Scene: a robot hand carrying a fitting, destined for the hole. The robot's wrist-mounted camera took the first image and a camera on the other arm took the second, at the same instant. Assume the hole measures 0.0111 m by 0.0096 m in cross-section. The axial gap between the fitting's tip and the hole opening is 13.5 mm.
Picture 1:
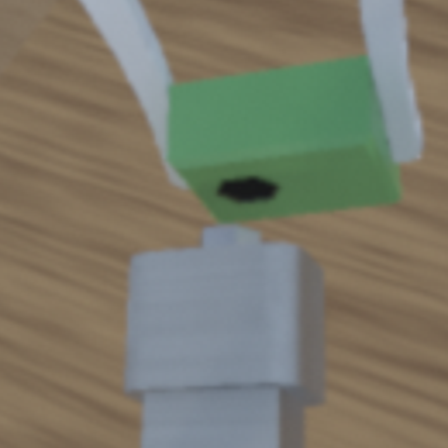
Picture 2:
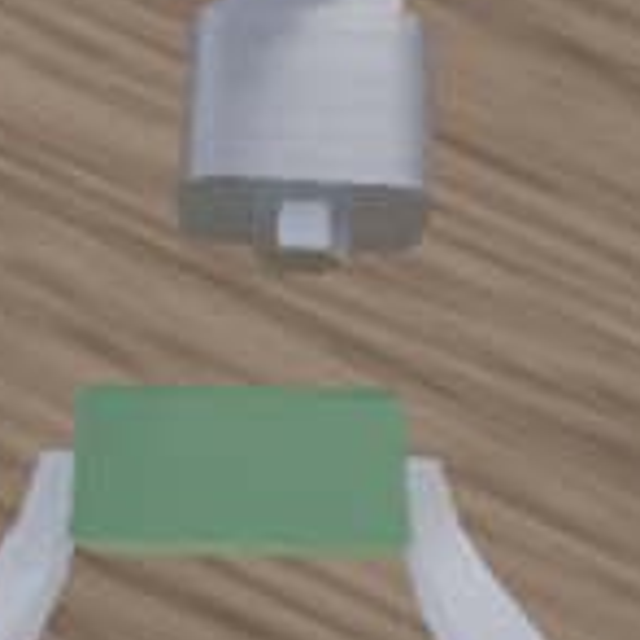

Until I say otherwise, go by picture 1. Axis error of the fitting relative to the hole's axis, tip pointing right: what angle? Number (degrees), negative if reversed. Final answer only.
0

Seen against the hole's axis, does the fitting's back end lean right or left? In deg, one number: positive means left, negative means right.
0

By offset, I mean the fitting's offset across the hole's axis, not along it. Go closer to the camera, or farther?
Farther.

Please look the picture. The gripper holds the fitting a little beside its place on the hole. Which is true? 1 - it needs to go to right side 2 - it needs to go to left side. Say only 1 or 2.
1

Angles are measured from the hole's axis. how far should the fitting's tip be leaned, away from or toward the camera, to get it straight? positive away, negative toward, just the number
+6°

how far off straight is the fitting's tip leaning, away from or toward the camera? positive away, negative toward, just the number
-6°
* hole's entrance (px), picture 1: [248, 190]
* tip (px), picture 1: [229, 234]
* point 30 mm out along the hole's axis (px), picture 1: [247, 356]
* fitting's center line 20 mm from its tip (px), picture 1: [226, 357]
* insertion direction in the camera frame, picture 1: [0.00, -0.89, 0.45]
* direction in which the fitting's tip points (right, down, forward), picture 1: [0.01, -0.93, 0.36]
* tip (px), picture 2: [300, 261]
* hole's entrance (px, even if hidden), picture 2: [301, 402]
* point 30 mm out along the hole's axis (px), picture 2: [301, 152]
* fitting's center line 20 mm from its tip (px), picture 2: [306, 97]
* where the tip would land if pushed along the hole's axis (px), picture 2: [300, 385]
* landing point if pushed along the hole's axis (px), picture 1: [229, 159]
